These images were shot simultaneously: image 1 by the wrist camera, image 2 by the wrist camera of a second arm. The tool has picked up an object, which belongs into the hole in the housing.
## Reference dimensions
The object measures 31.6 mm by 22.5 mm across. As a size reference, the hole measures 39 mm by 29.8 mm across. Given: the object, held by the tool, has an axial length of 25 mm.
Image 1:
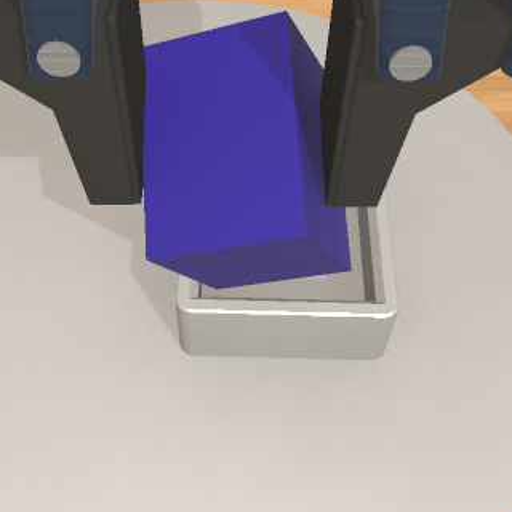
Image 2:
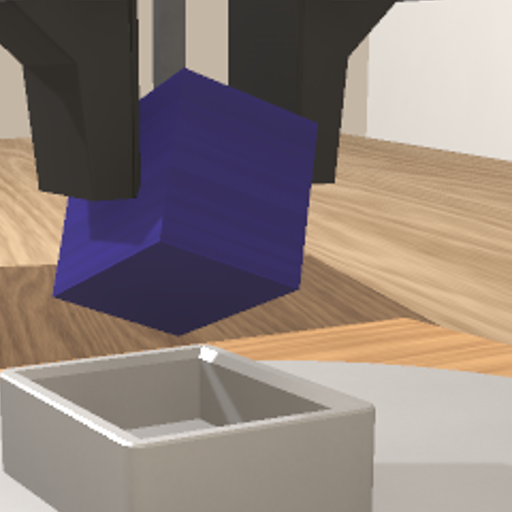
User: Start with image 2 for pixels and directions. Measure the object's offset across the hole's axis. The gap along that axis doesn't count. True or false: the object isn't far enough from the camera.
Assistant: False

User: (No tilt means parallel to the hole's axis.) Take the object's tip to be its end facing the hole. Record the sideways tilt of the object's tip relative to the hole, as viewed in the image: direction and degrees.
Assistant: Left, 8°

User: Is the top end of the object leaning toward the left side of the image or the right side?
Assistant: Right side

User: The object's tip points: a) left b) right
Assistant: a

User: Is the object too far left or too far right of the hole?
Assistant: left

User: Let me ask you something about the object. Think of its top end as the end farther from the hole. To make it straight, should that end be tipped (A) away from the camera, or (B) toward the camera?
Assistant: B

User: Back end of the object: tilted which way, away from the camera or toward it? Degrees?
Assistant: Away from the camera, 30°

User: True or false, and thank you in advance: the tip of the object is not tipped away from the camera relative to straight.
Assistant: True
